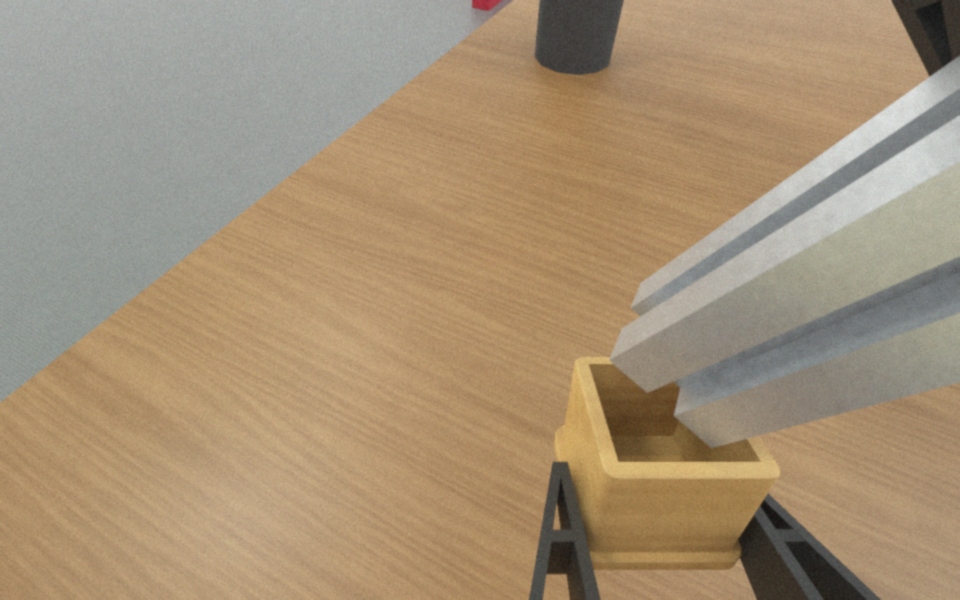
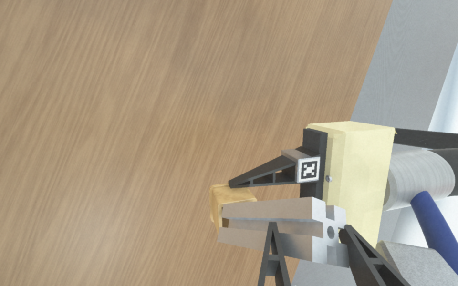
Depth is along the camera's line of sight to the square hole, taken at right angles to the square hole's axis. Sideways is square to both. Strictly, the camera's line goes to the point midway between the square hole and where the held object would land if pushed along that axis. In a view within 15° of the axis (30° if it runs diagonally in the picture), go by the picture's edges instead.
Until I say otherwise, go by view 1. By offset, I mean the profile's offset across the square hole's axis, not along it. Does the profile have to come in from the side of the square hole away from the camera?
Yes
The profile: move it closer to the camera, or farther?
Closer
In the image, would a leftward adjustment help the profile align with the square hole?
No
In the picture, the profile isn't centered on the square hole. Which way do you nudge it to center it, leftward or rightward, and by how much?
Rightward, 1.1 mm
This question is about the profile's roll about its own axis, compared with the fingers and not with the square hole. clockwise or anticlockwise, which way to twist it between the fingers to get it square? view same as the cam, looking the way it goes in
anticlockwise
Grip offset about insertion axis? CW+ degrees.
+9°
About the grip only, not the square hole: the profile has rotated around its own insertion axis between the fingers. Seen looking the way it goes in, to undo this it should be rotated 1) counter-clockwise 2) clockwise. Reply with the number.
1
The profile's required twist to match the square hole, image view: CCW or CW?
CCW
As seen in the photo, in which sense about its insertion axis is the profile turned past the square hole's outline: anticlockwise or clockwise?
clockwise
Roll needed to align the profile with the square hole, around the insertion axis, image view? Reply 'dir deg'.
ccw 27
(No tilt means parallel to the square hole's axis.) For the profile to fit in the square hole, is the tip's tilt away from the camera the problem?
Yes
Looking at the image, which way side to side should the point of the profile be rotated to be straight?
Right
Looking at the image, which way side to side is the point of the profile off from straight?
Left
